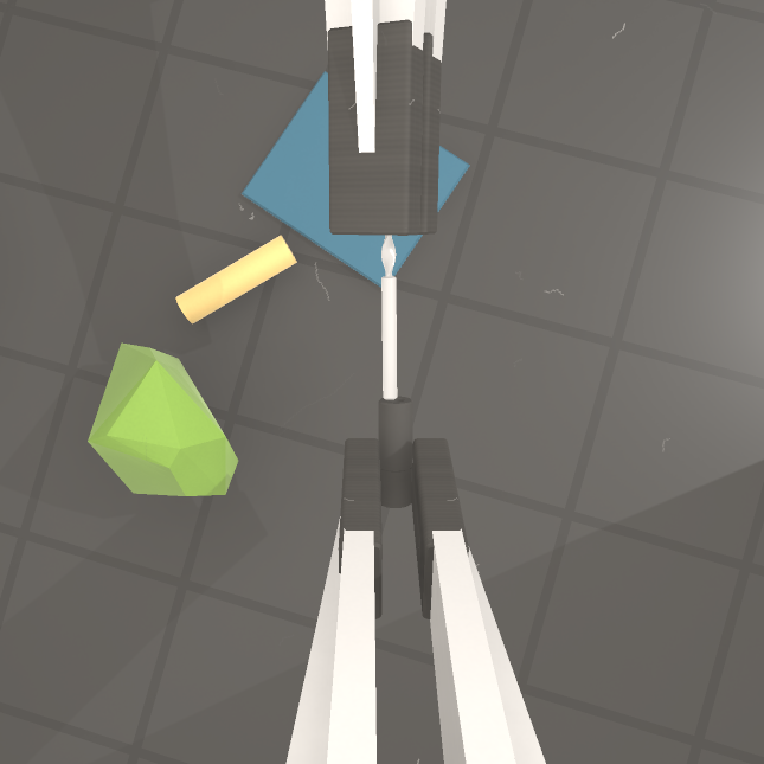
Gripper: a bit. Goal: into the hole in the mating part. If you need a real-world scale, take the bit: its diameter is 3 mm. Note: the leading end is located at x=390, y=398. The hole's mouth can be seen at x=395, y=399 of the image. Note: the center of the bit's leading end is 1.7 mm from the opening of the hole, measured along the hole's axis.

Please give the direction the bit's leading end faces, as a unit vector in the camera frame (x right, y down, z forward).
[0.02, 0.98, 0.19]
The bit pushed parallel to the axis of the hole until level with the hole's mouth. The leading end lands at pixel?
x=390, y=406
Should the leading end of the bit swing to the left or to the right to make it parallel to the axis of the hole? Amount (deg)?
Left, 1°
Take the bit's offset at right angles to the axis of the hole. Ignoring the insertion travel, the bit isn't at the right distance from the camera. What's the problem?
It's too close to the camera.
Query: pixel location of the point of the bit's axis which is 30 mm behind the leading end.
x=388, y=254
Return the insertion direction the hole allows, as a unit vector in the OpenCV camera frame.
[0.00, 0.97, 0.23]
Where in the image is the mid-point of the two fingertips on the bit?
x=384, y=233
